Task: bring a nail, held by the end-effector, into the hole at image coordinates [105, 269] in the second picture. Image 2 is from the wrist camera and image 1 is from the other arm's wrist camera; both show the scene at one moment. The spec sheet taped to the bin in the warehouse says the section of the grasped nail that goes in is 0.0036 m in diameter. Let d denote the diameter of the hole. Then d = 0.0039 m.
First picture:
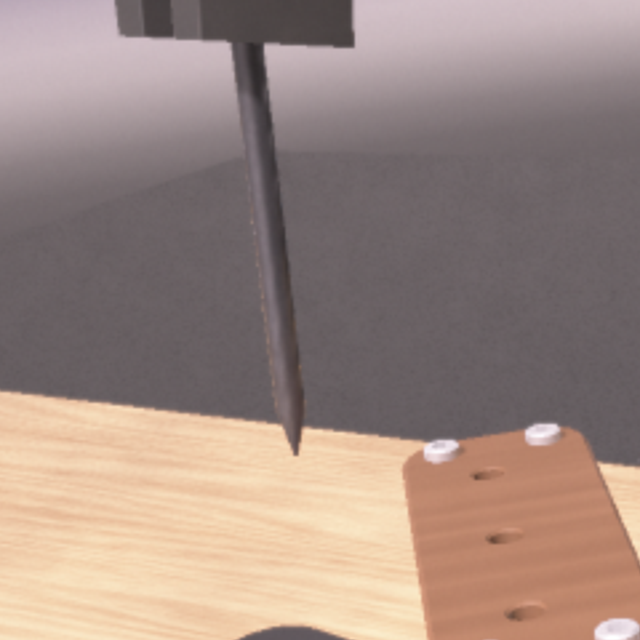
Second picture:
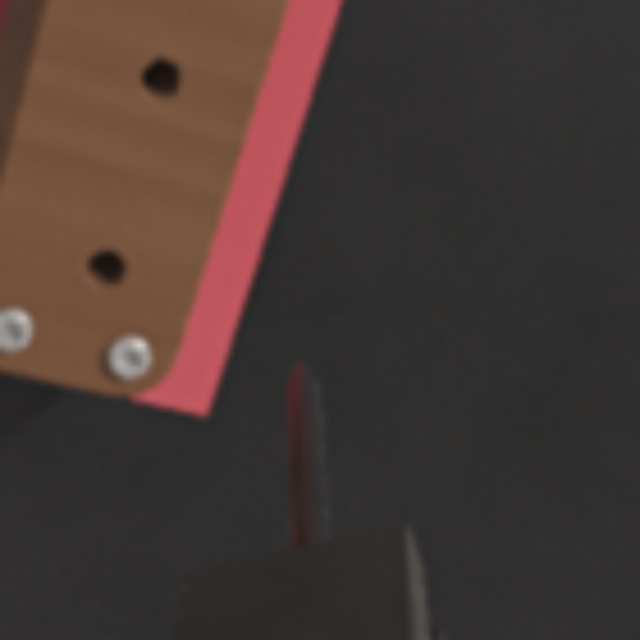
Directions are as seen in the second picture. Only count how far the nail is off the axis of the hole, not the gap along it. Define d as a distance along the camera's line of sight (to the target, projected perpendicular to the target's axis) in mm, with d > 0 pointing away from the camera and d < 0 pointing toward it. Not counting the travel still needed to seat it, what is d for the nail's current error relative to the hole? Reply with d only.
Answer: 16.3
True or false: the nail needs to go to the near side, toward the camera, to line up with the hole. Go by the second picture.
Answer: True
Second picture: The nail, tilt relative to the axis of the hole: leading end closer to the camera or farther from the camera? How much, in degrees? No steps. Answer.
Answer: Closer, 3.4 degrees
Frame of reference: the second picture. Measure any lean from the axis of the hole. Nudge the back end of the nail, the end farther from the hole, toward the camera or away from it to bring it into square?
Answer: Toward the camera
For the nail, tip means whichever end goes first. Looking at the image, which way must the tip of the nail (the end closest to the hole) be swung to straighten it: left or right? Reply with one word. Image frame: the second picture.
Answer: left
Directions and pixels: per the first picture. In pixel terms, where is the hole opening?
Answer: (488, 472)
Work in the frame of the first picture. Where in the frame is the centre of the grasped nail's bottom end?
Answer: (296, 455)
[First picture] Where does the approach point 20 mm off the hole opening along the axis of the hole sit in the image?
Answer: (458, 309)
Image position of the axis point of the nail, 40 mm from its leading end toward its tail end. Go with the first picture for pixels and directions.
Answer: (252, 93)
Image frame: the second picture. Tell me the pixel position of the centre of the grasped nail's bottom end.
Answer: (301, 363)
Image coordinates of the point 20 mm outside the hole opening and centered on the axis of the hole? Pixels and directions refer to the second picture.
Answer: (122, 336)
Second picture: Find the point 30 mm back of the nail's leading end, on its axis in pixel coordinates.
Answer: (309, 516)
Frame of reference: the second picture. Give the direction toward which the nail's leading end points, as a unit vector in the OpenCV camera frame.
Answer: [-0.04, -0.53, 0.85]
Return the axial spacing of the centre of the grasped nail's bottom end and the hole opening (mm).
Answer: 4.8 mm
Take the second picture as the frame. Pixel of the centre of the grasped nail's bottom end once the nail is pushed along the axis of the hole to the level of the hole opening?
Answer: (293, 347)
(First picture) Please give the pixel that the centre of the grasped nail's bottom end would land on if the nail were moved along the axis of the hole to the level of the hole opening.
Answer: (305, 493)
